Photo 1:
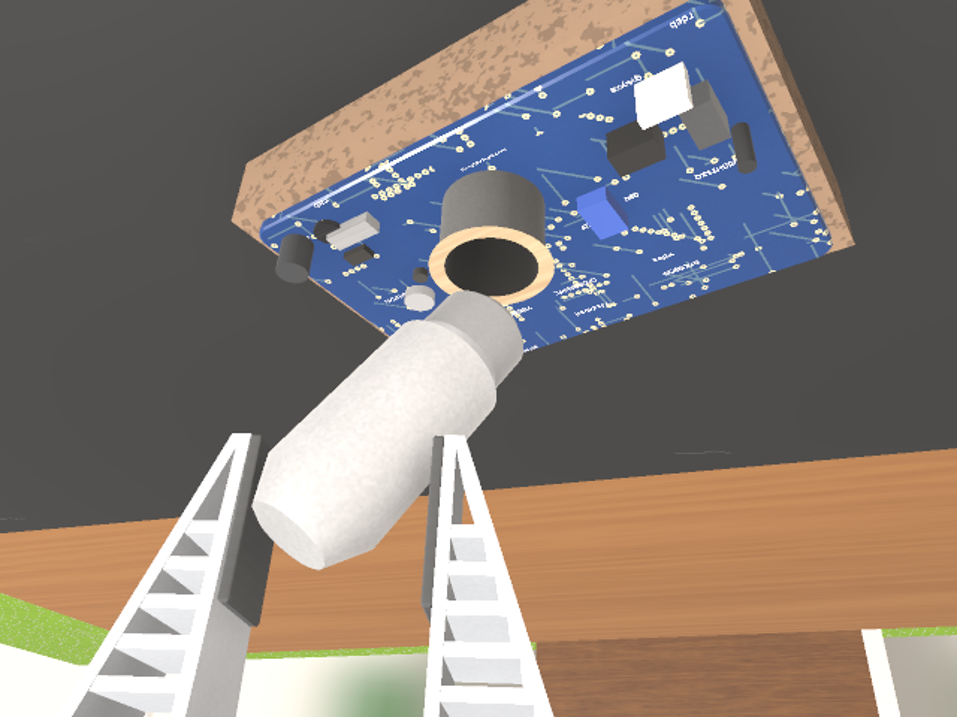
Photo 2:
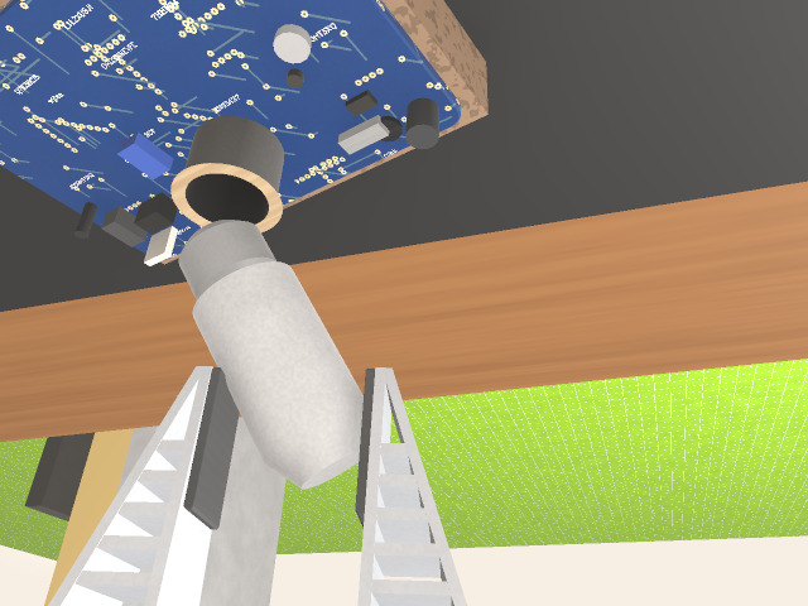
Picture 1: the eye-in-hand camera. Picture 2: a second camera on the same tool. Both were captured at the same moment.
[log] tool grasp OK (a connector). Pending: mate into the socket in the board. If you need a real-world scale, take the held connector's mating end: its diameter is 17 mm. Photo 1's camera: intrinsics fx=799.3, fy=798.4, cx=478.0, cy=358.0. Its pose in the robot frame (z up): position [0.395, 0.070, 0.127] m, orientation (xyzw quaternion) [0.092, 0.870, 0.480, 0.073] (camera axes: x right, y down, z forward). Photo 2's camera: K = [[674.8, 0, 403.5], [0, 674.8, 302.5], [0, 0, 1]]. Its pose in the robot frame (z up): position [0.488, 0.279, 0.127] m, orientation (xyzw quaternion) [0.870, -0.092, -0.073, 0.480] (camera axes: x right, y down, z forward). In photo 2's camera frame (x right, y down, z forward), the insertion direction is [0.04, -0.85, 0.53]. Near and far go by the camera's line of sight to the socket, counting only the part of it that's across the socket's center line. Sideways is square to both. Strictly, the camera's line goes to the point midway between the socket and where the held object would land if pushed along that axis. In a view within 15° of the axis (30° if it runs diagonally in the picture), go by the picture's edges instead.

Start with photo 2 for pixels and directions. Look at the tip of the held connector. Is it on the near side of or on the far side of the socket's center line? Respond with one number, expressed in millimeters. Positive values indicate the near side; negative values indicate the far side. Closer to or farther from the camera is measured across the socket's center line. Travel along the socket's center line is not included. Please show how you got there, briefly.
Photo 2: leading end at [215, 238], socket at [227, 201]
Photo 1: leading end at [490, 322], socket at [491, 268]
Let g be the gap along the axis, d the offset away from photo 2's camera, and s the offset to the right in photo 2
s ≈ -0.7 mm
In photo 2 it looks 7.8 mm out along the axis: 0.79 g + 0.62 d = 7.8
In photo 1 it looks 9.5 mm out along the axis: 0.78 g - 0.58 d - 0.21 s = 9.5
Solving: g = 11.0 mm, d = -1.4 mm
=> 1.4
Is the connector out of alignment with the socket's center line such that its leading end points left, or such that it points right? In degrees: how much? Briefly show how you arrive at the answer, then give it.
Leading end at [215, 238]
50 mm back along its center line: [330, 458]
If it were straight, that would be at [157, 486]
The difference has a component of 164.5 px right
At about 5.98 px/mm, that's 164.5 / 5.98 = 27.5 mm
Its tail end leans asin(27.5 / 50) = 33° that way, so its leading end points left
=> left, 33°
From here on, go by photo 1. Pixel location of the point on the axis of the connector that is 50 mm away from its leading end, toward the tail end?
[298, 525]
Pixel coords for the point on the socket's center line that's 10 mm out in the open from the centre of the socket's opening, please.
[489, 312]
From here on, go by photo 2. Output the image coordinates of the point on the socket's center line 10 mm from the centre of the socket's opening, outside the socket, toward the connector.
[218, 239]
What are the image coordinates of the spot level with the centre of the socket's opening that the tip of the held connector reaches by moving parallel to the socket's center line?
[224, 196]
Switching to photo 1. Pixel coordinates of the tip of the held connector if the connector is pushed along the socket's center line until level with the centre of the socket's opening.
[492, 273]
